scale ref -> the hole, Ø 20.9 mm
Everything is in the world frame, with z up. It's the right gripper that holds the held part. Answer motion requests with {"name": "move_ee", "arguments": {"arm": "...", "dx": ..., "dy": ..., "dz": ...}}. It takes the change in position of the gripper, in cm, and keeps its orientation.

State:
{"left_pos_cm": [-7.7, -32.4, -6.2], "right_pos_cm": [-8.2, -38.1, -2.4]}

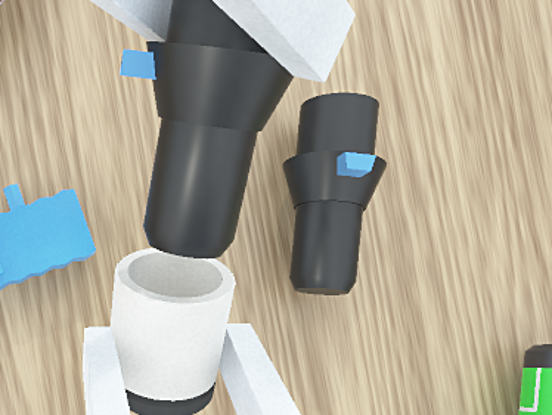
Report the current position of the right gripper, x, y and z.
[-8.2, -38.1, -2.4]
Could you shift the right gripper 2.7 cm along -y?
{"name": "move_ee", "arguments": {"arm": "right", "dx": 0.0, "dy": -2.7, "dz": 0.0}}
